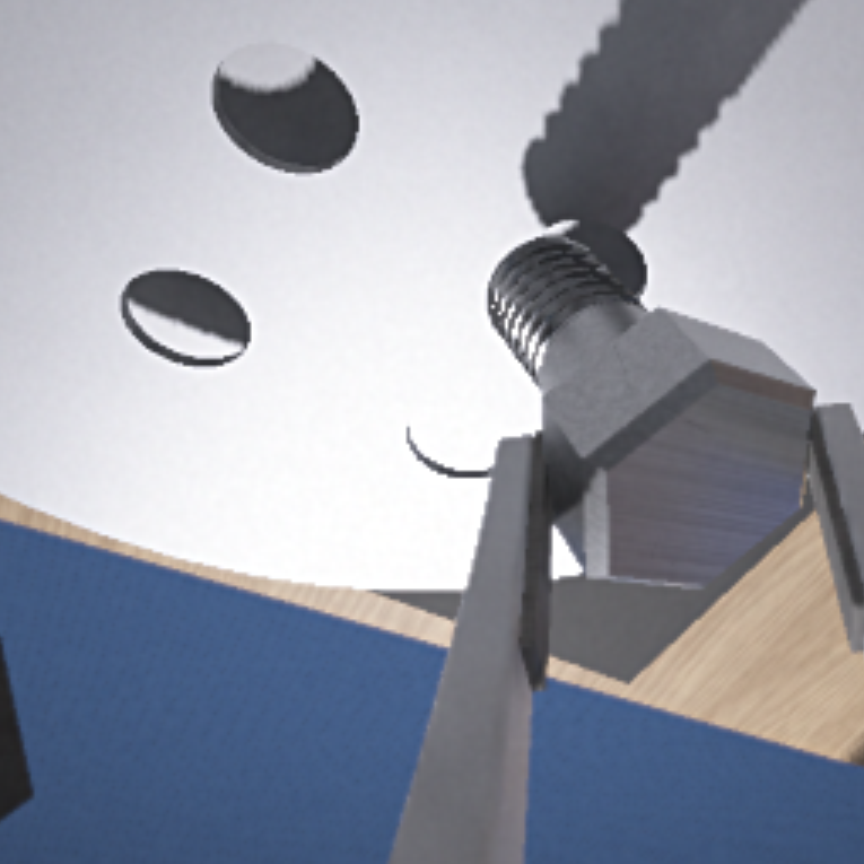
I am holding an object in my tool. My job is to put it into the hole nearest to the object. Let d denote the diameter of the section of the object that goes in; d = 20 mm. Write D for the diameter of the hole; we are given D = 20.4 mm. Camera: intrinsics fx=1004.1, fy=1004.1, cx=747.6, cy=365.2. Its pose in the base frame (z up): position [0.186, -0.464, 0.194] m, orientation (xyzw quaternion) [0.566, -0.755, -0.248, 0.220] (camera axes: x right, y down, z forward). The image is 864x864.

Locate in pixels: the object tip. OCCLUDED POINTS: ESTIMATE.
[543, 290]

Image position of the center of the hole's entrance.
[586, 273]

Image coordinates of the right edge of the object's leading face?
[595, 288]

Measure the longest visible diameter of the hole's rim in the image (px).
125

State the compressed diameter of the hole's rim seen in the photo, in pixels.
102

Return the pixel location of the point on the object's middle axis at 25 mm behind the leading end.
[607, 367]

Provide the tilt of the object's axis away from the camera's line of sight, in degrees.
34

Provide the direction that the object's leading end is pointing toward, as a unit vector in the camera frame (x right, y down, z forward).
[-0.51, -0.49, 0.70]

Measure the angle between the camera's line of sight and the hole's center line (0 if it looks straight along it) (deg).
34

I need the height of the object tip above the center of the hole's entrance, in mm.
6.8

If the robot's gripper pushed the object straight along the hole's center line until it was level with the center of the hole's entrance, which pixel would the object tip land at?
[547, 266]

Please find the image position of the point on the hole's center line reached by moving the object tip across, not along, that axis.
[582, 296]

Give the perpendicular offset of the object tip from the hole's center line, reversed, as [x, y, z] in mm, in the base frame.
[-3.1, -5.5, 0.0]

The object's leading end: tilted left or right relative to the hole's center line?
left

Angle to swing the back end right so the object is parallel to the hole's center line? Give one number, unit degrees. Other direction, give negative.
-26

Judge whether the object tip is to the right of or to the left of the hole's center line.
left

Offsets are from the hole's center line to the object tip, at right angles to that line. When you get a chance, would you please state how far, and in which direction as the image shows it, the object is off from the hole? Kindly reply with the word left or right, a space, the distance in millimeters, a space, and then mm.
left 6.3 mm

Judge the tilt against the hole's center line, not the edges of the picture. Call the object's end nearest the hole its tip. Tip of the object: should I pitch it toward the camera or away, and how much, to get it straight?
Toward, 11°

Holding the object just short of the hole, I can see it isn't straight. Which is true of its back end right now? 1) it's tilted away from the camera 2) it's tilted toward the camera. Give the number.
2

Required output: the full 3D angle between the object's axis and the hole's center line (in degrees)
28
